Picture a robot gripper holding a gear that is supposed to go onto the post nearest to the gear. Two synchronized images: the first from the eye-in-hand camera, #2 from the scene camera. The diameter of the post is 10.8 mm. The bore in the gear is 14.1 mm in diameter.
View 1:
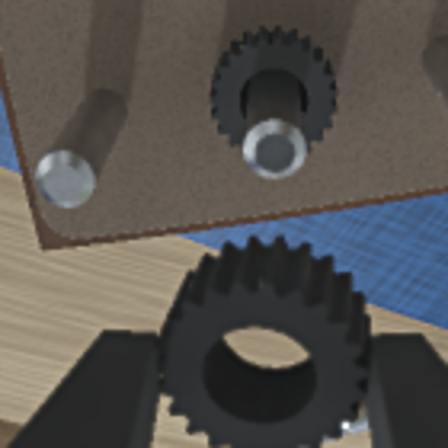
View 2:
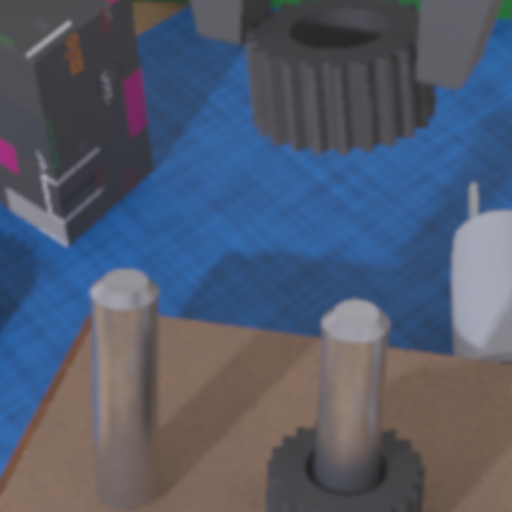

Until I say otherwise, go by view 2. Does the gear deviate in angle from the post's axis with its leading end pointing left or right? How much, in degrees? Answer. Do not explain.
7° right
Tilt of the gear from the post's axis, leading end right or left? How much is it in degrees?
7° right
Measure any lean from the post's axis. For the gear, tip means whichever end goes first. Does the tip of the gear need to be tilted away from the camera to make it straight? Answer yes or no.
yes
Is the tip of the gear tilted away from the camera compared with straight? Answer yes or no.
no
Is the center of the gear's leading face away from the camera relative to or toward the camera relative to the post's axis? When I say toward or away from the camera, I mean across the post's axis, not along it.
toward
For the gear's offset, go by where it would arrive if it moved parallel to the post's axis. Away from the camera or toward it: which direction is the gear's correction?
Away from the camera.
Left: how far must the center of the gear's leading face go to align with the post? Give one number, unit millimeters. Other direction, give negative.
-3.5
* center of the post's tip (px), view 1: (274, 153)
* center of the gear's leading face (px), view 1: (271, 323)
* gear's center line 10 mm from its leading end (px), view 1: (262, 363)
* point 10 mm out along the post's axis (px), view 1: (275, 174)
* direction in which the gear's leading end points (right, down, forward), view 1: [0.10, -0.24, 0.96]
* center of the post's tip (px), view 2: (356, 313)
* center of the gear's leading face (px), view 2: (344, 112)
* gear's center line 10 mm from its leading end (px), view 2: (340, 49)
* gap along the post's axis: 41.0 mm
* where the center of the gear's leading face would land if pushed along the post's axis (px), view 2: (331, 345)
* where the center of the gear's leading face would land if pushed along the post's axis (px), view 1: (270, 205)
